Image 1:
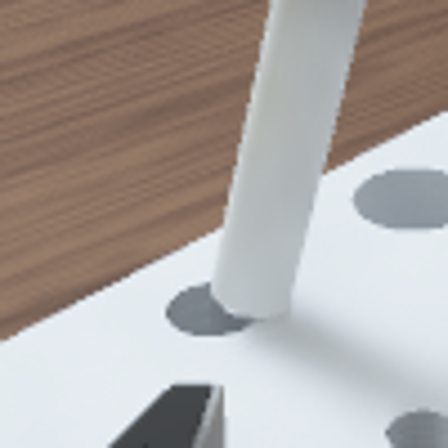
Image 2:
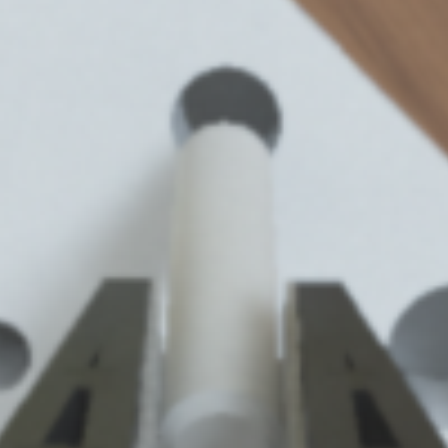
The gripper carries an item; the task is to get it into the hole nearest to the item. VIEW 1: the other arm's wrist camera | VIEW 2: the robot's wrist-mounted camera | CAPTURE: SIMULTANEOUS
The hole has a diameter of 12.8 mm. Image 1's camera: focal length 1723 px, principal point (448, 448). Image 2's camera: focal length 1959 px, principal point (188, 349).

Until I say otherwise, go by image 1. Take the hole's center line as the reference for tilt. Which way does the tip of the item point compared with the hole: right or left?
Left

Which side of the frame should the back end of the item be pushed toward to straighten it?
Left

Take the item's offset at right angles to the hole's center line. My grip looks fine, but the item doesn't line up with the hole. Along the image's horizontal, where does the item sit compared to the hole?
To the right of it.

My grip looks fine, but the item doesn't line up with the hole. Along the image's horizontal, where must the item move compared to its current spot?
To the left of it.
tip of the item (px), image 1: (248, 302)
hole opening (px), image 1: (213, 309)
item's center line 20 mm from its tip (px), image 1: (278, 173)
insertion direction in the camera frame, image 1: [0.00, 0.77, 0.64]
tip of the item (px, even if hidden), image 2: (224, 164)
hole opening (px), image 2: (226, 122)
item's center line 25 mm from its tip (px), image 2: (223, 253)
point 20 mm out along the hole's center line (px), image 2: (221, 139)
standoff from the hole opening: 0.12 cm
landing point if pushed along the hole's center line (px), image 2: (224, 163)
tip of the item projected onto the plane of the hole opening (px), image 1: (248, 309)

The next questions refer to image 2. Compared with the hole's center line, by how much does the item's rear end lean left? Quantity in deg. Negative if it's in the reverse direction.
-1
